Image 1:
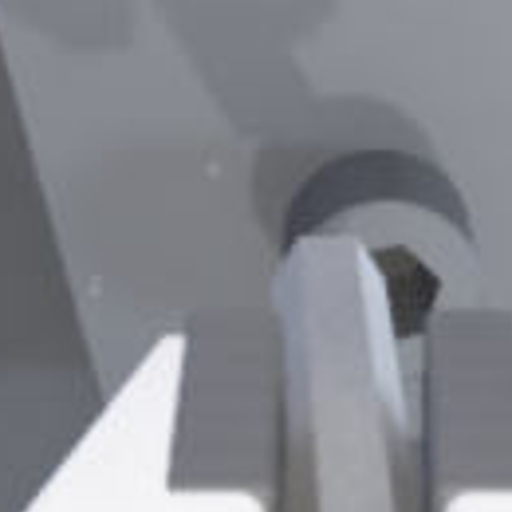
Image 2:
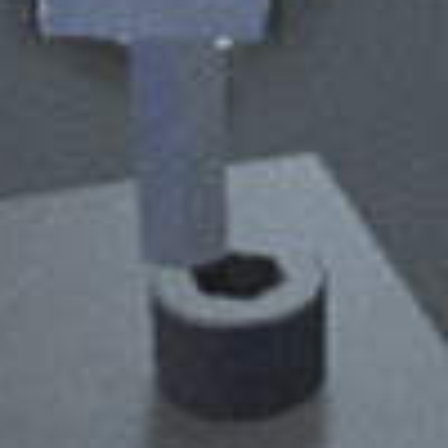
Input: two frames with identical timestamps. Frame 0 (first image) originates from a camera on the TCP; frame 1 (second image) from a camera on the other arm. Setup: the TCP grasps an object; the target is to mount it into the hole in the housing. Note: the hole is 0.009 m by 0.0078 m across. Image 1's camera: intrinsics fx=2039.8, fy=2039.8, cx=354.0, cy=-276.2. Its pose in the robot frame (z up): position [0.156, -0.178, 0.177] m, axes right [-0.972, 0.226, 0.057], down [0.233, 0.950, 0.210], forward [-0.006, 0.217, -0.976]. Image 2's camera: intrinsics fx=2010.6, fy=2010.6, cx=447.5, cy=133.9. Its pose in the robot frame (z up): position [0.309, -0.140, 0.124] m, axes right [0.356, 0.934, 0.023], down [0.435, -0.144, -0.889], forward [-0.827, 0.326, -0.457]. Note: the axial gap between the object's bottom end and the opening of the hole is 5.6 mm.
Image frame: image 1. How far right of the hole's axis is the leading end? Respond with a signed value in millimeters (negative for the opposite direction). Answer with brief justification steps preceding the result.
Leading end at (327, 278), hole at (385, 295)
Gap along the axis ≈ 5.6 mm
Pushed straight in, it lands at (324, 243)
Its miss has a component of 54.6 px left
Scale that way ≈ 13.01 px/mm
Offset = 54.6 / 13.01 = 4.2 mm
=> -4.2

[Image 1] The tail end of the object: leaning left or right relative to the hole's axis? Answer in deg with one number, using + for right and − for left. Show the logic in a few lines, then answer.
Leading end at (327, 278)
20 mm back along its center line: (342, 425)
If it were straight, that would be at (340, 425)
The difference has a component of 1.7 px right
At about 15.56 px/mm, that's 1.7 / 15.56 = 0.1 mm
Its tail end leans asin(0.1 / 20) = 0° that way
=> 0

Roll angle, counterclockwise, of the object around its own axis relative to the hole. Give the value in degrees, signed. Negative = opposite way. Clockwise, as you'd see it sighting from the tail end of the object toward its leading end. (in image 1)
-13

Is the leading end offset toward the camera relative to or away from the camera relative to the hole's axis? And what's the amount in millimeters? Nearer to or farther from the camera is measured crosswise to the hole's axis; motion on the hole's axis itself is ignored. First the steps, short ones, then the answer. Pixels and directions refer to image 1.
Image 1: leading end at (327, 278), hole at (385, 295)
Image 2: leading end at (184, 249), hole at (238, 275)
Let g be the gap along the axis, d the offset away from image 1's camera, and s the offset to the right in image 1
s ≈ -4.2 mm
In image 1 it looks -1.9 mm out along the axis: 0.47 g + 0.88 d + 0.02 s = -1.9
In image 2 it looks 2.3 mm out along the axis: 0.86 g + 0.07 d + 0.51 s = 2.3
Solving: g = 5.6 mm, d = -5.0 mm
=> toward, 5.0 mm

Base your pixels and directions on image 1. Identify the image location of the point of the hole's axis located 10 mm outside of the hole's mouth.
(395, 362)

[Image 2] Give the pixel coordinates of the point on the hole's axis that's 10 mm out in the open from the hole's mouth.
(235, 174)

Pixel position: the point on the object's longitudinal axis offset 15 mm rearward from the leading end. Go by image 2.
(177, 86)

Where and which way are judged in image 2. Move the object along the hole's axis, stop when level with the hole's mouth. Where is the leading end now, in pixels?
(187, 307)
